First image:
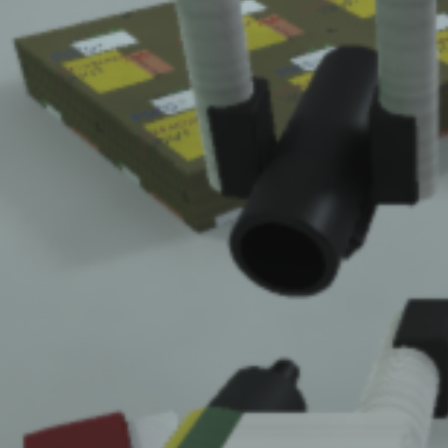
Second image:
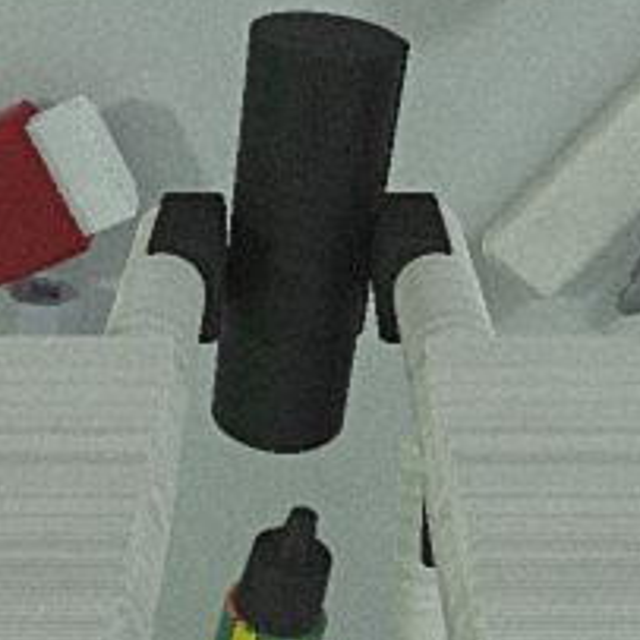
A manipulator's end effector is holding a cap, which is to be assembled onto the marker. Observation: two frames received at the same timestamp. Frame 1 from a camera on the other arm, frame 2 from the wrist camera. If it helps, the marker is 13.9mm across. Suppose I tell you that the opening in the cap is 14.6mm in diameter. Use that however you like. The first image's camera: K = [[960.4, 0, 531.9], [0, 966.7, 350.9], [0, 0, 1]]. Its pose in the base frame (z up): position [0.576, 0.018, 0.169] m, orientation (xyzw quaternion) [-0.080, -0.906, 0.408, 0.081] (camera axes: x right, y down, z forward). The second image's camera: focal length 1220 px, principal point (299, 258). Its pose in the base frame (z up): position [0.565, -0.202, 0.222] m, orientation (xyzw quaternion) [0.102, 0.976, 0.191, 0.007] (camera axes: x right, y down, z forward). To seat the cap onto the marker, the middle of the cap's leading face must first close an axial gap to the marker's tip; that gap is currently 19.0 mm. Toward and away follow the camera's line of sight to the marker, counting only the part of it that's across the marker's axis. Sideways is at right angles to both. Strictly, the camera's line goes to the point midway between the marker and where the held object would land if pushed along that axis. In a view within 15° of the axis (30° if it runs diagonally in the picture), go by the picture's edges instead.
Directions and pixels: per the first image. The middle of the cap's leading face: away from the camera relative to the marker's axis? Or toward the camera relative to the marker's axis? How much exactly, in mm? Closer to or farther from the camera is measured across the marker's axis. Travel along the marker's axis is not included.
0.9 mm toward
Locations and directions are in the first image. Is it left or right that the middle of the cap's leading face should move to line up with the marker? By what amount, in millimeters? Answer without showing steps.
10.8 mm right
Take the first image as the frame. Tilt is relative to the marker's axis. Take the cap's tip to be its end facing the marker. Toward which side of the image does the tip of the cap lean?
Right
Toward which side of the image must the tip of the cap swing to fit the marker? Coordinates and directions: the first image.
Left
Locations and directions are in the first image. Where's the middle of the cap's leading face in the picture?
(282, 257)
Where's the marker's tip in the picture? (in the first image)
(287, 368)
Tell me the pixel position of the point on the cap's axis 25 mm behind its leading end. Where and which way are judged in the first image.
(321, 170)
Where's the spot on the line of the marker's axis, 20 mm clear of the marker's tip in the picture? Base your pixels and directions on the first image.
(336, 294)
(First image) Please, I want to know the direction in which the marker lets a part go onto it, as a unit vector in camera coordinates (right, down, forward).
[-0.23, 0.62, -0.75]
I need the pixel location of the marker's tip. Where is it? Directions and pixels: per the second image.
(304, 513)
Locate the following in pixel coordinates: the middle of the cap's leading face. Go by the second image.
(277, 414)
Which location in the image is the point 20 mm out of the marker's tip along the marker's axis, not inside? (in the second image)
(337, 400)
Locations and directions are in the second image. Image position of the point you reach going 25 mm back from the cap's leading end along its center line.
(298, 257)
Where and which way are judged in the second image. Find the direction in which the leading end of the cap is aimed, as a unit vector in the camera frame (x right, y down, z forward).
[-0.12, 0.88, 0.45]
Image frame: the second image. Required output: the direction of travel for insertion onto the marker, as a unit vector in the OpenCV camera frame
[-0.24, 0.90, 0.36]
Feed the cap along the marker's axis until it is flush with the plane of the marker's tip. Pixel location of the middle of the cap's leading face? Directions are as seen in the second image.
(247, 526)
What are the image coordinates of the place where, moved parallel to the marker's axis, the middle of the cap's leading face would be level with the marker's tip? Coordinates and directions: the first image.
(230, 326)
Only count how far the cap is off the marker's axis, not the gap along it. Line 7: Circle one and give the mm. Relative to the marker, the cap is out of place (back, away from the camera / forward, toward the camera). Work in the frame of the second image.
Forward, toward the camera, 7.6 mm
